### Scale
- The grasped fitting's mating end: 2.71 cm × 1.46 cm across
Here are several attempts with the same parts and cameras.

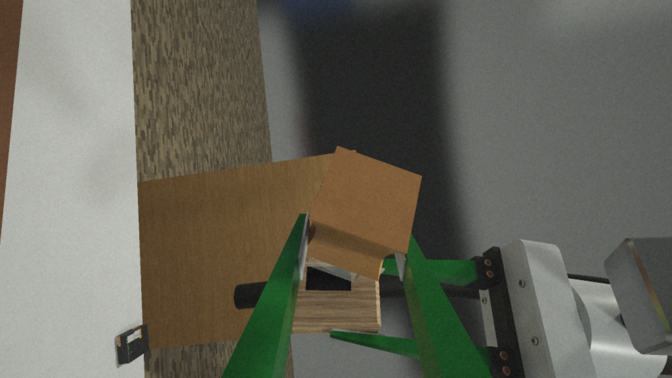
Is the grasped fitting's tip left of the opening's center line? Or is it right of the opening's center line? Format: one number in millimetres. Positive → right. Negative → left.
+3.9
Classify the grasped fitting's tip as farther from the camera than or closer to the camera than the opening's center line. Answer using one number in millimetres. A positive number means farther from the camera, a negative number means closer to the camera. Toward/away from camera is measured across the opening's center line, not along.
+1.6
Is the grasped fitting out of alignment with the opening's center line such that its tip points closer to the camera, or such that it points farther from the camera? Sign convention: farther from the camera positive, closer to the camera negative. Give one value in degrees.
+2
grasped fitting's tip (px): (334, 262)
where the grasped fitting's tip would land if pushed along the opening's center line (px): (334, 275)

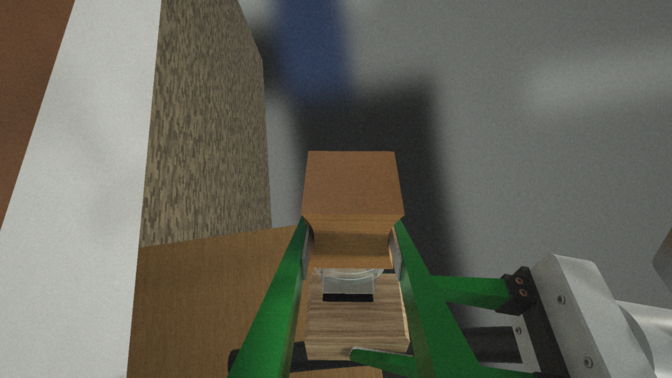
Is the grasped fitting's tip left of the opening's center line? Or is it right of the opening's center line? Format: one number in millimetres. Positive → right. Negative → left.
0.0
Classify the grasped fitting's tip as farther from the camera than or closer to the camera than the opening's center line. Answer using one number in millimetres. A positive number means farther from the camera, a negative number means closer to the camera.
0.0
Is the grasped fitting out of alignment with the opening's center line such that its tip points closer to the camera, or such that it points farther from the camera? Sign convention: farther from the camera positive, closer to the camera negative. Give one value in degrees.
0
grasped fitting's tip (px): (348, 281)
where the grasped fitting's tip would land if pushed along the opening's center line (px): (347, 289)

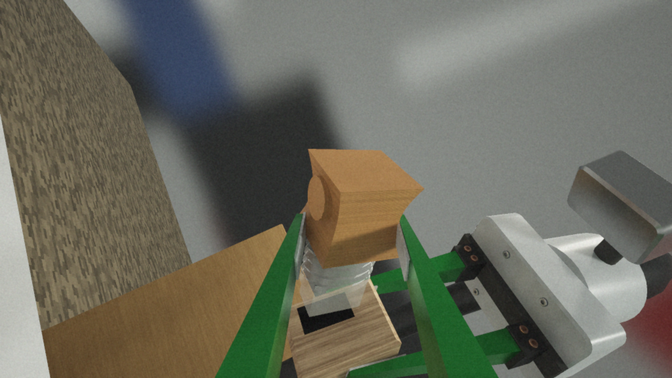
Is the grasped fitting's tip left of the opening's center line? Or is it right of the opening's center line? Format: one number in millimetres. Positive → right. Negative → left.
+2.1
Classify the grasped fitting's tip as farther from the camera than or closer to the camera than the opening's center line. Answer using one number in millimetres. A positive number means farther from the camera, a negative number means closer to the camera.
+0.3
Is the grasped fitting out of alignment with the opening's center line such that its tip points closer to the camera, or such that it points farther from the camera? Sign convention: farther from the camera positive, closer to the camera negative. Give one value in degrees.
-15
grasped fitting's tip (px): (329, 300)
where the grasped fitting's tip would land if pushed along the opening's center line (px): (329, 311)

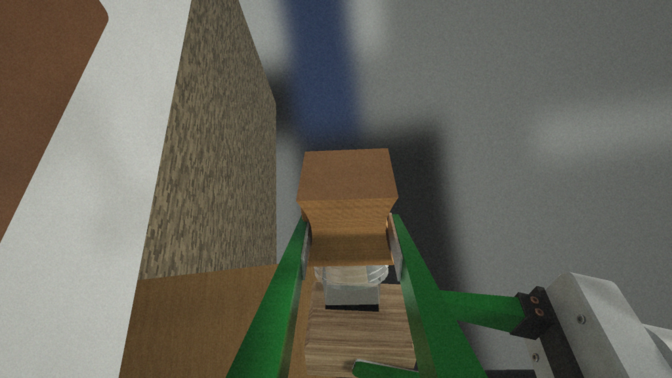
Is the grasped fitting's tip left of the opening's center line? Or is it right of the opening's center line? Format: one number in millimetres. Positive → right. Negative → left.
0.0
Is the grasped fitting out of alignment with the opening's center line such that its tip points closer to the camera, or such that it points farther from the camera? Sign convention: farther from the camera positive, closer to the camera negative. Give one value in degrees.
-2
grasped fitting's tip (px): (352, 293)
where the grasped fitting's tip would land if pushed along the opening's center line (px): (352, 297)

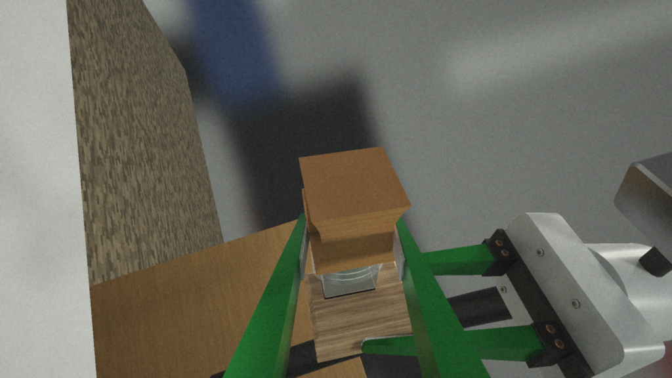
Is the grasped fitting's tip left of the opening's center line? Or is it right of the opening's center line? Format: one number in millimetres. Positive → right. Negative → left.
+0.1
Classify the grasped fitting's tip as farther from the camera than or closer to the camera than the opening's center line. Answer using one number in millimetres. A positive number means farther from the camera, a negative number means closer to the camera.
0.0
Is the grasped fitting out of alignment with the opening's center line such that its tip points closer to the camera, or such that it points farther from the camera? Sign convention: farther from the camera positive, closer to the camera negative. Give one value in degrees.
0
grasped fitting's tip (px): (347, 281)
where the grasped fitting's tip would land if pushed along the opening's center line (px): (347, 282)

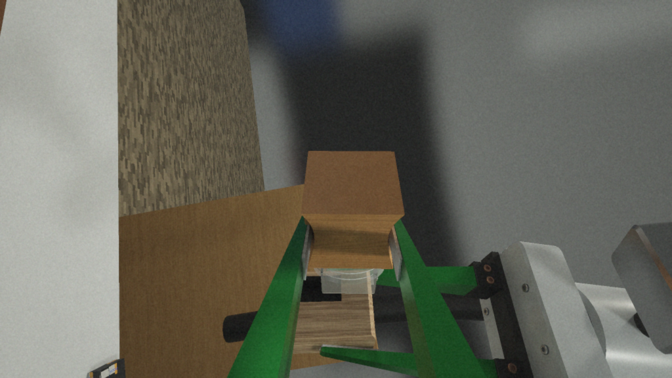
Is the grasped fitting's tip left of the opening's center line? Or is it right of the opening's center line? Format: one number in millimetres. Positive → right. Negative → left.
+17.4
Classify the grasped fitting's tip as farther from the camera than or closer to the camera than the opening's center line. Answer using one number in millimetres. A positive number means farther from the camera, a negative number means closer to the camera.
-1.3
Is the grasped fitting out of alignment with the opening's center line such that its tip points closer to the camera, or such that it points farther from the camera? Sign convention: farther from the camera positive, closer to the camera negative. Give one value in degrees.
-8
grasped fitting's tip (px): (348, 281)
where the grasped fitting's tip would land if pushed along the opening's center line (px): (347, 288)

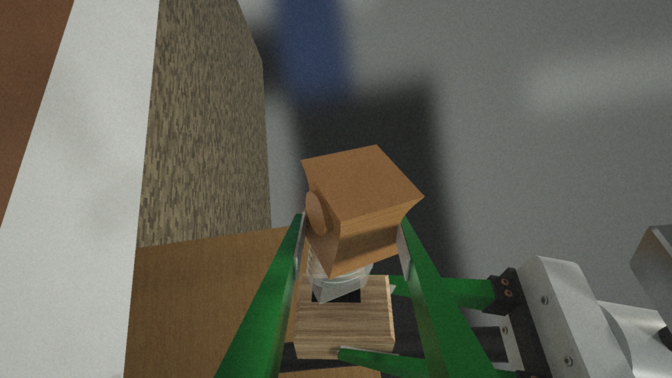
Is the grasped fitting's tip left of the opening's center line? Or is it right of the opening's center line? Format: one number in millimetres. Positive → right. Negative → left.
+0.1
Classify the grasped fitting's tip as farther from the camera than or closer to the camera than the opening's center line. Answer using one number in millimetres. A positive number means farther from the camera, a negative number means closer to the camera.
-4.2
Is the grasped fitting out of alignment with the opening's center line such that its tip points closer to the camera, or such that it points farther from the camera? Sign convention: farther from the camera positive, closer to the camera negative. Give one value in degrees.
-2
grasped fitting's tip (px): (336, 284)
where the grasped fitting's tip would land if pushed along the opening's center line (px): (336, 296)

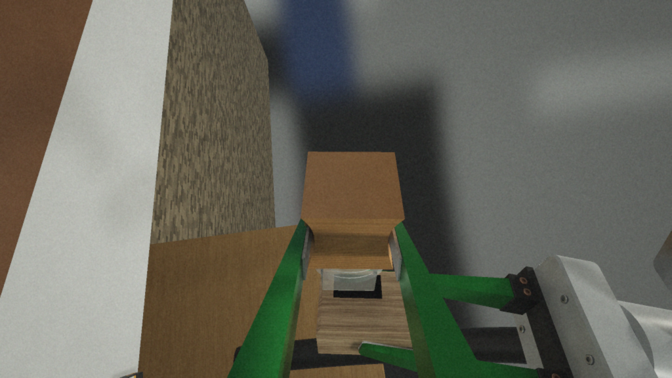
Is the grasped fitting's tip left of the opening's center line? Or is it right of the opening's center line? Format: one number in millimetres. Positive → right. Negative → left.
-5.5
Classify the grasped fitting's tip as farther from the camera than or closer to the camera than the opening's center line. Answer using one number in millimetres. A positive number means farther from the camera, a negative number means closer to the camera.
-3.3
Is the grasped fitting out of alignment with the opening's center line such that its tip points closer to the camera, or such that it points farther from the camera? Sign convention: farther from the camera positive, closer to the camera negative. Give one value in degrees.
+2
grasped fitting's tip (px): (348, 278)
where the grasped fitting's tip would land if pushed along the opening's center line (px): (347, 290)
